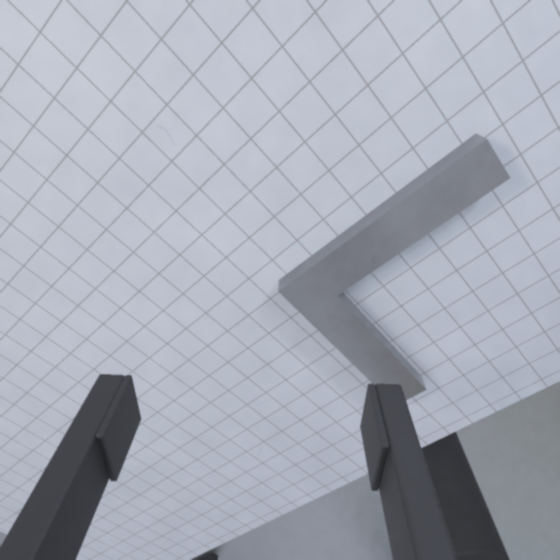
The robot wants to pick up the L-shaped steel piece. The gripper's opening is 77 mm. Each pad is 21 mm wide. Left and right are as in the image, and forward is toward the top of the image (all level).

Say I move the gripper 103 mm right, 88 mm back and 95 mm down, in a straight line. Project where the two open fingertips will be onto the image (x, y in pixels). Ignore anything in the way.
(367, 385) and (486, 389)

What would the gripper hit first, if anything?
Nothing
